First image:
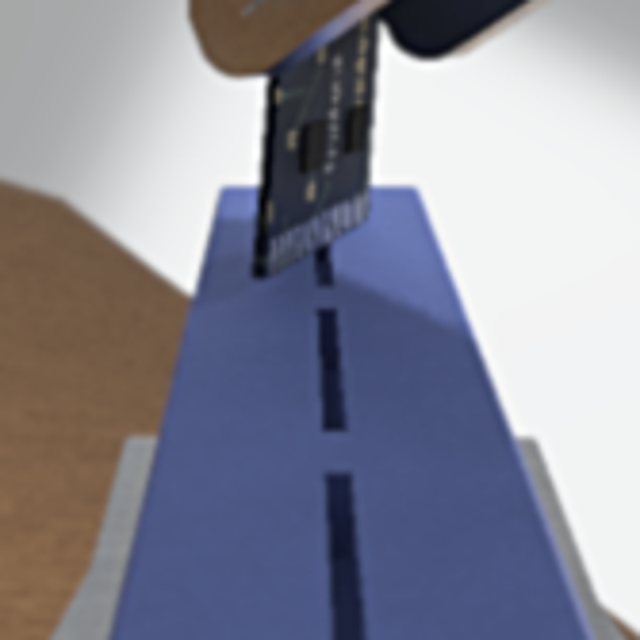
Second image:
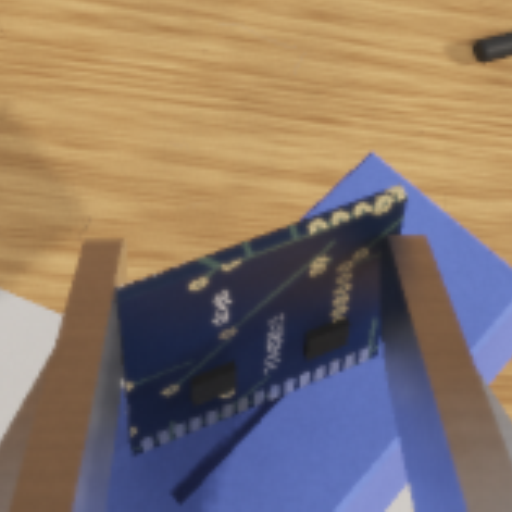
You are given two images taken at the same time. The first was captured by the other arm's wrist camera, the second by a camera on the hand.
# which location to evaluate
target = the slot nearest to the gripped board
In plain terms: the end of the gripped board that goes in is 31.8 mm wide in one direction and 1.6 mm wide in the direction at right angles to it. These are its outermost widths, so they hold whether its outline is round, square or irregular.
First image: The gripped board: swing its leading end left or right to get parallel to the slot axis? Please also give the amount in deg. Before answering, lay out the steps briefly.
Leading end at (314, 247)
20 mm back along its center line: (326, 73)
If it were straight, that would be at (314, 72)
The difference has a component of 11.9 px right
At about 8.46 px/mm, that's 11.9 / 8.46 = 1.4 mm
Its tail end leans asin(1.4 / 20) = 4° that way, so its leading end points left
So: right, 4°
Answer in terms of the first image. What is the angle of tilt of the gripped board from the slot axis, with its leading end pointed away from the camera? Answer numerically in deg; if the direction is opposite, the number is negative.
0
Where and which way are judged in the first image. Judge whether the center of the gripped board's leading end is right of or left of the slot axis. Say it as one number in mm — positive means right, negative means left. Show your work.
Leading end at (314, 247), slot at (322, 247)
Gap along the axis ≈ 0.5 mm
Pushed straight in, it lands at (314, 251)
Its miss has a component of 7.9 px left
Scale that way ≈ 8.49 px/mm
Offset = 7.9 / 8.49 = 0.9 mm
So: -0.9
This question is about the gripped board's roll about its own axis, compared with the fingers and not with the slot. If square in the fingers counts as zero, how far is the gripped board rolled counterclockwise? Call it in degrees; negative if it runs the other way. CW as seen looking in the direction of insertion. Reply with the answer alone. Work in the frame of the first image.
20
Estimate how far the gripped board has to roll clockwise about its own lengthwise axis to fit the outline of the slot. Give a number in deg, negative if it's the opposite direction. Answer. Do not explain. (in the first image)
-23
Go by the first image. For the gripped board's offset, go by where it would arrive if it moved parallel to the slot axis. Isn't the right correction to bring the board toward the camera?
No
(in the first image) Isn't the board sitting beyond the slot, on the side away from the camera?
No
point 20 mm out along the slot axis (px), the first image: (322, 74)
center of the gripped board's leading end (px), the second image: (256, 399)
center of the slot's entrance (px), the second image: (273, 395)
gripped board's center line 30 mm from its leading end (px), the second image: (263, 280)
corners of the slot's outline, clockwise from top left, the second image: (355, 297), (366, 308), (180, 505), (168, 491)
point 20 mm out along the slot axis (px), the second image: (271, 309)
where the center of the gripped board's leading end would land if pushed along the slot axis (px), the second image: (256, 400)
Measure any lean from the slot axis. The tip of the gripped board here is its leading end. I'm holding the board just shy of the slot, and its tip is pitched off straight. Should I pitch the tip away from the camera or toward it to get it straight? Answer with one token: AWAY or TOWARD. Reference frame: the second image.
TOWARD
